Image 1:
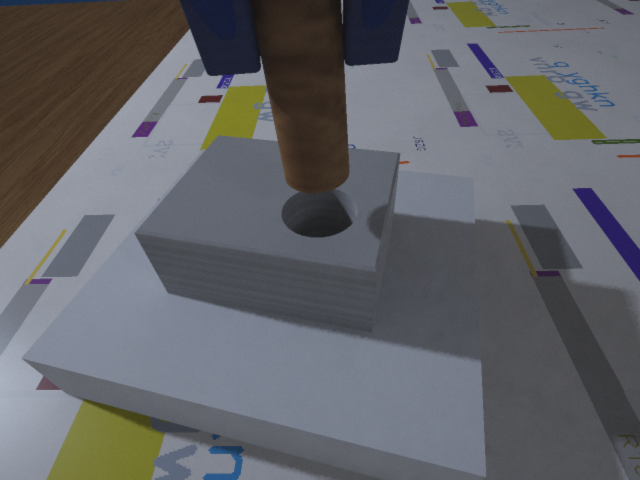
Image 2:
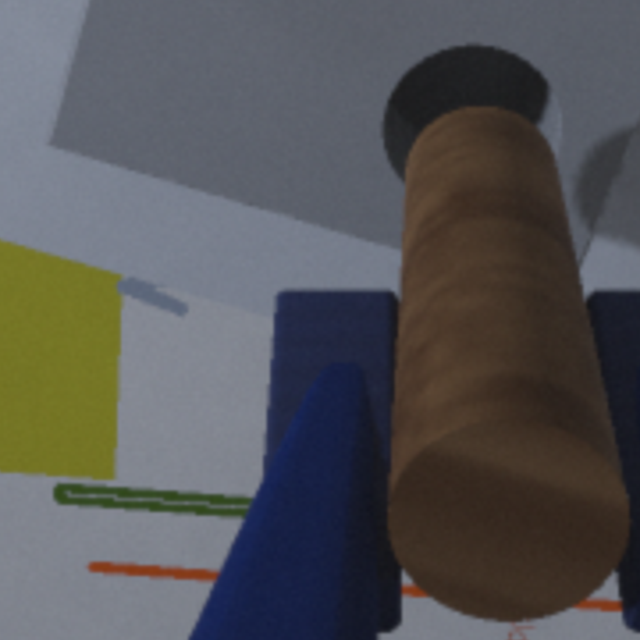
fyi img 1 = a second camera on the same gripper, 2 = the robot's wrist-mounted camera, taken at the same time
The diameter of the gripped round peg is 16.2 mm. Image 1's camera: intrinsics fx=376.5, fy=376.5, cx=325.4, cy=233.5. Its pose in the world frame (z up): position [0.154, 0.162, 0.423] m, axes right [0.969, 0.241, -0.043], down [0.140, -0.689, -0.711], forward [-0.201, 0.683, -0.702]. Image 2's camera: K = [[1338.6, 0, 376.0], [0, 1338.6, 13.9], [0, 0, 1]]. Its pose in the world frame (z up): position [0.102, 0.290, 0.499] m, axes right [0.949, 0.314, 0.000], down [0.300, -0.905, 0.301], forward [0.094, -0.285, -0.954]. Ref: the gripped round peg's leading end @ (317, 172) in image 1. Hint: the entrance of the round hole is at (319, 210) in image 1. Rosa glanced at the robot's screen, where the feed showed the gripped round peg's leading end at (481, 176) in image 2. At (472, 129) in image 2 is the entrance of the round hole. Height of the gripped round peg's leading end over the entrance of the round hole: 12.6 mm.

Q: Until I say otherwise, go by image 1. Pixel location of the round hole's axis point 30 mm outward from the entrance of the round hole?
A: (311, 106)
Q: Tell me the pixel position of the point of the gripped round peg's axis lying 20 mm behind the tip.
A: (307, 95)
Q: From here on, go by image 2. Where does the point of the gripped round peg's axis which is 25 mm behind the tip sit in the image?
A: (490, 293)
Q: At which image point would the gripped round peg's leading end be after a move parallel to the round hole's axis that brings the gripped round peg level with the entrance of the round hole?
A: (473, 131)
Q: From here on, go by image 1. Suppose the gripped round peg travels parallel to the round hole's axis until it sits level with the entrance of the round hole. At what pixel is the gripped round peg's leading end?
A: (319, 211)
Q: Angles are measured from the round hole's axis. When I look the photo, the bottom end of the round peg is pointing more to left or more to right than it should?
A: right
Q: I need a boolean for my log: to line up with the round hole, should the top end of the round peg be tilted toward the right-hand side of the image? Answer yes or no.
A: yes
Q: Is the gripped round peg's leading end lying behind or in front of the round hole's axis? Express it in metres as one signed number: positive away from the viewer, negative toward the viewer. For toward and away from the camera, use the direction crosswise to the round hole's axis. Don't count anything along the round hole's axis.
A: -0.0002
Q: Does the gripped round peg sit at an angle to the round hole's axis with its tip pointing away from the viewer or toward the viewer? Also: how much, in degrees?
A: 0°
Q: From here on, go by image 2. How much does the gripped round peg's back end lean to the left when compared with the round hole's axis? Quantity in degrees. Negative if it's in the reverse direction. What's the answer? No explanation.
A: 2
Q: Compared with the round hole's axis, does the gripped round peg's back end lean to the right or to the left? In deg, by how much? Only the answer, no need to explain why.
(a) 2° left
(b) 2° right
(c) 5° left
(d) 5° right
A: a
